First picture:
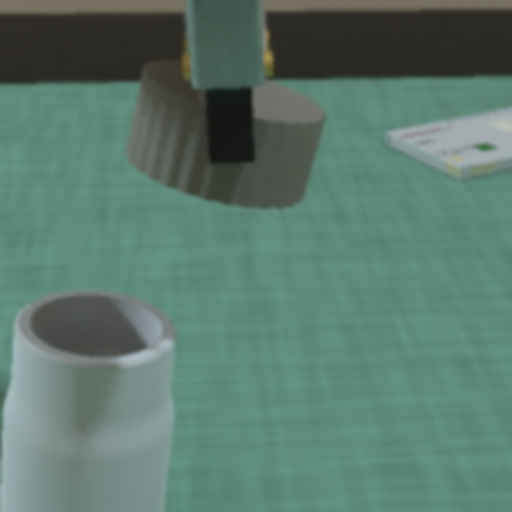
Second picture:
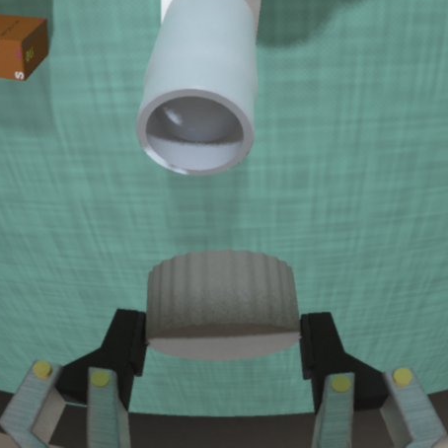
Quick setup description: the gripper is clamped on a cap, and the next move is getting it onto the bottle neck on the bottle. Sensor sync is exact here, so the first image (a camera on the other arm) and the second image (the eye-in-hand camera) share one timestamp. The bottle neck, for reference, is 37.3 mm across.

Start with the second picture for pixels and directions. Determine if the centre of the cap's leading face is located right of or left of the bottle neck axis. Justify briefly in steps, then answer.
Leading end at (220, 280), bottle neck at (194, 135)
Gap along the axis ≈ 37.0 mm
Pushed straight on, it lands at (224, 187)
Its miss has a component of 34.1 px right
Scale that way ≈ 3.07 px/mm
Offset = 34.1 / 3.07 = 11.1 mm
Answer: Right
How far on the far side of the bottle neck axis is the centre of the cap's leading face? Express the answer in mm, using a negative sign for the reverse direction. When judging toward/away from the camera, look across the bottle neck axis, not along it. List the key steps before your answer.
The second picture: leading end at (220, 280), bottle neck at (194, 135)
The first picture: leading end at (215, 173), bottle neck at (96, 324)
Let g be the gap along the axis, d the offset away from the second picture's camera, and s the offset to the right in the second picture
s ≈ 11.1 mm
In the second picture it looks 41.2 mm out along the axis: 0.67 g + 0.74 d - 0.04 s = 41.2
In the first picture it looks 36.3 mm out along the axis: 0.88 g - 0.07 d + 0.47 s = 36.3
Solving: g = 37.1 mm, d = 22.7 mm
Answer: 22.7
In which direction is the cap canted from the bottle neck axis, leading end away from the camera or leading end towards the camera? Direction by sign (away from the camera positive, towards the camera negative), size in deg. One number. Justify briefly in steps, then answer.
If it were straight, the cap would be seen about 60° from end-on
It's seen about 67° from end-on
Its tail end leans 67 - 60 = 7° away from the camera, so its leading end points towards the camera
Answer: -7
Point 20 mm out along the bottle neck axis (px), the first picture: (102, 246)
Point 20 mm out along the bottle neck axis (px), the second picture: (188, 183)
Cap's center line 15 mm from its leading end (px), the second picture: (222, 329)
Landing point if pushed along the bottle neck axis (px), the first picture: (198, 317)
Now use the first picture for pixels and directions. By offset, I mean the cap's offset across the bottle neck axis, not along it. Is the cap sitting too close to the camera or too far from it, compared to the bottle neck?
Too far
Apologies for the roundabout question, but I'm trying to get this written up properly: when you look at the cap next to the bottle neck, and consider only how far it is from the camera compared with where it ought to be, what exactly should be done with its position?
Move it closer to the camera
